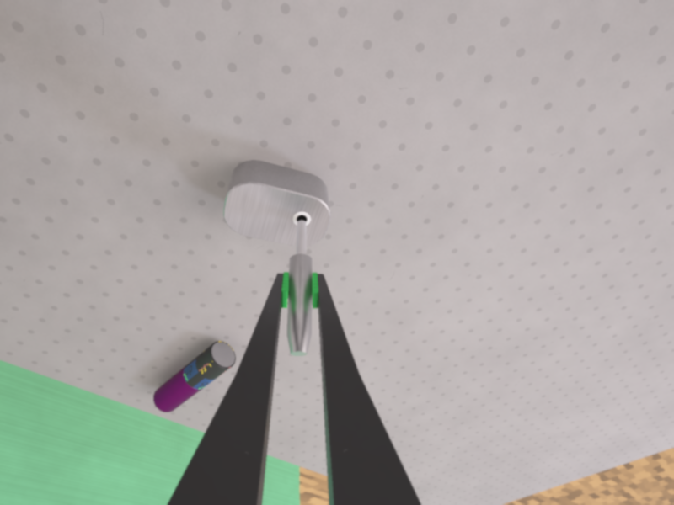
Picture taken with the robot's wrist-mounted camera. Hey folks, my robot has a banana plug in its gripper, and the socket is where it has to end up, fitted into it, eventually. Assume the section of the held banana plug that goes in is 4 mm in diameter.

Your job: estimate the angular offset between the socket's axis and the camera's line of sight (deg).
35.4°
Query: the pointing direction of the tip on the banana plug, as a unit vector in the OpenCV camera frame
[-0.03, -0.87, 0.50]
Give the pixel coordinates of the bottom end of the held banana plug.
(301, 222)
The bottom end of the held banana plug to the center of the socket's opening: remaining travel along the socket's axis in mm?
2 mm
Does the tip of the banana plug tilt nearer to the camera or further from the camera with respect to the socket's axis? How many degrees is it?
nearer, 19.7°
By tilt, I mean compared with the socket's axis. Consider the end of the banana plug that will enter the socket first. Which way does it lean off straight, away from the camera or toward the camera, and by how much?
Toward the camera, 19.7°
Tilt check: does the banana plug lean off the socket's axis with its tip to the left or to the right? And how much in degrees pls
right, 2.3°
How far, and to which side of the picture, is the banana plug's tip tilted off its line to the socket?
2.3° to the right
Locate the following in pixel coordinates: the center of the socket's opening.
(301, 219)
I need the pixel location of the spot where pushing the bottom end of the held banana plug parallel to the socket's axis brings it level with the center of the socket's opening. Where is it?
(301, 219)
